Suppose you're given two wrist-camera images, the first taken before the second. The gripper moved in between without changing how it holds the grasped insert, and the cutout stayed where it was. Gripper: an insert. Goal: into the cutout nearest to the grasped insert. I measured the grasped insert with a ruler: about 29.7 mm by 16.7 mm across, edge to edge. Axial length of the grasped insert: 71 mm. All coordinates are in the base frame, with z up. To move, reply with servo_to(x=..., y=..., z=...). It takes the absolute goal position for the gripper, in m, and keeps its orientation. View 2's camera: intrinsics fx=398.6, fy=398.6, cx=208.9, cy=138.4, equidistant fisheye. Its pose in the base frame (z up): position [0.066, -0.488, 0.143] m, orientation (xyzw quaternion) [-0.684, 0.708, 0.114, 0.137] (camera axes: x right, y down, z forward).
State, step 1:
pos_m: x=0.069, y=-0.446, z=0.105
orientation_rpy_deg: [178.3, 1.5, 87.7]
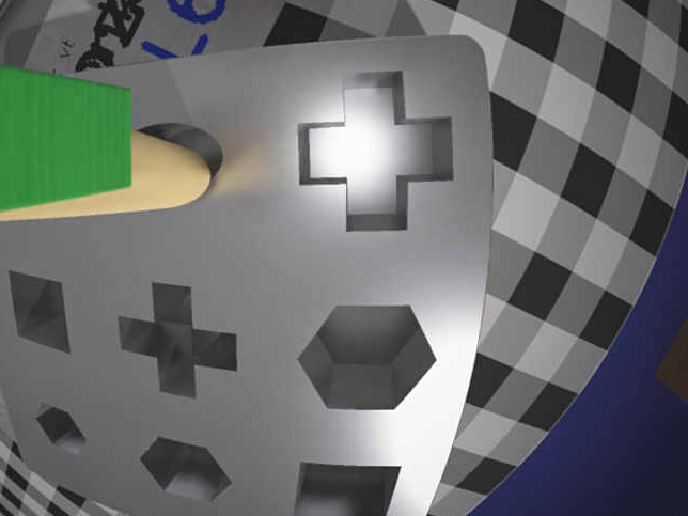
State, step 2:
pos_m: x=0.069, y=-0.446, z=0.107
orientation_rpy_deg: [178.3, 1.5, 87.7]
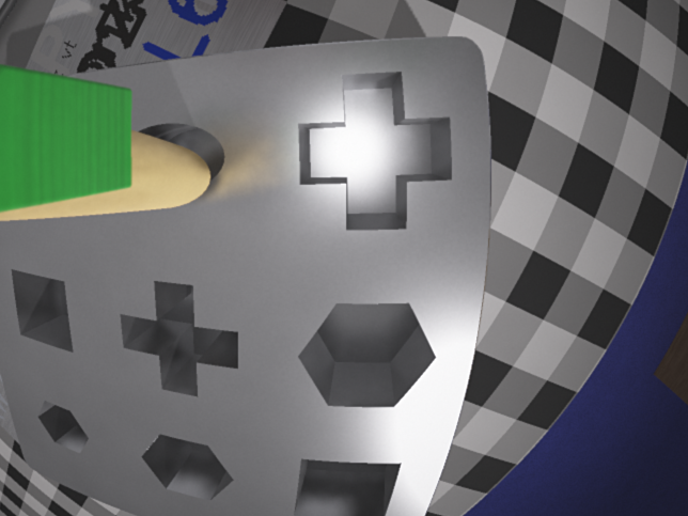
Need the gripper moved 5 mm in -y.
servo_to(x=0.069, y=-0.451, z=0.107)
